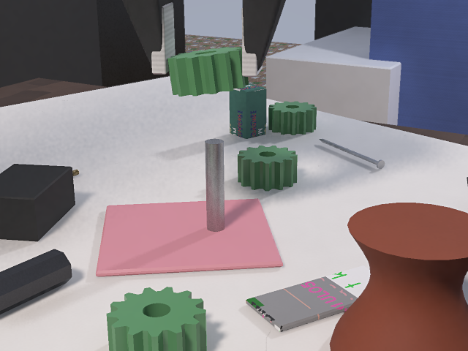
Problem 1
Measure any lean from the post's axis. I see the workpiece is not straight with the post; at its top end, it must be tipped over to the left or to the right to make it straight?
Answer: It must be tipped to the right.

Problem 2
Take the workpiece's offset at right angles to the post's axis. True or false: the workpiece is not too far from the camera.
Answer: True

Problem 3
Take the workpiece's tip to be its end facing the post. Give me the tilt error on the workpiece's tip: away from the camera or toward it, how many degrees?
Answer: Toward the camera, 4.9°

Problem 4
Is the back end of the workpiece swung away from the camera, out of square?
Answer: Yes

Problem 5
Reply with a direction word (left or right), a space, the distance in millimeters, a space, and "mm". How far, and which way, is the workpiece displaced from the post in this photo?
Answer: left 1.0 mm
